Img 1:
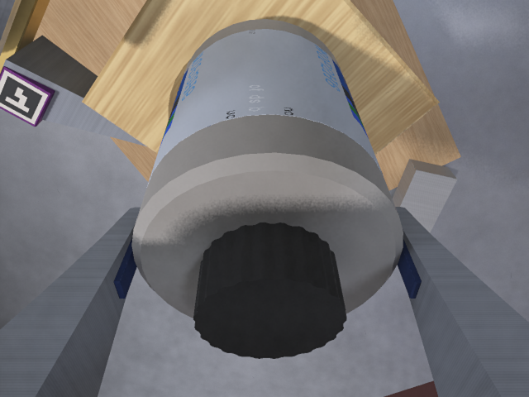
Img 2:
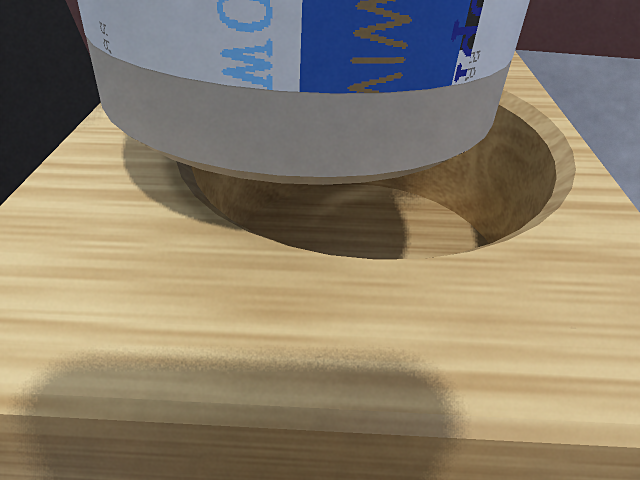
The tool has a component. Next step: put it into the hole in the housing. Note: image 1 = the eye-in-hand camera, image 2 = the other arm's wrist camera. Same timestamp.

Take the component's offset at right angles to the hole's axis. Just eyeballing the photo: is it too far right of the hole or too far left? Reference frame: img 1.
It's too far right.
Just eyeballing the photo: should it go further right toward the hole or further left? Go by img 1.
It should go further left.
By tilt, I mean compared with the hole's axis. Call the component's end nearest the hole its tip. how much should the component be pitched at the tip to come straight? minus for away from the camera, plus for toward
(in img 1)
-5°
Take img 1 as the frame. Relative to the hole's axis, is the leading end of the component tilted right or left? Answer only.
left
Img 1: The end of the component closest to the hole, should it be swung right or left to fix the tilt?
It should be swung right.
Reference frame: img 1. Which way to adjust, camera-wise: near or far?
Far.
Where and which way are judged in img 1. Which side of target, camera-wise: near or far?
Near.
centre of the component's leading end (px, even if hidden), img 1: (262, 102)
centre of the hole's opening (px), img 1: (254, 124)
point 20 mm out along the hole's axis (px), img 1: (252, 151)
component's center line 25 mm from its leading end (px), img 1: (264, 144)
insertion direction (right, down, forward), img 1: [0.00, -0.60, 0.80]
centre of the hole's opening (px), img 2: (370, 129)
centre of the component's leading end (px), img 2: (301, 100)
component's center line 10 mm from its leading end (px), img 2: (304, 28)
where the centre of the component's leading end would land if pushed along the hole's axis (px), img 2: (303, 143)
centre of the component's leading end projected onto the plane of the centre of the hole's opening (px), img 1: (263, 94)
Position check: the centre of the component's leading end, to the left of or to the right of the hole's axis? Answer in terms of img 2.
left
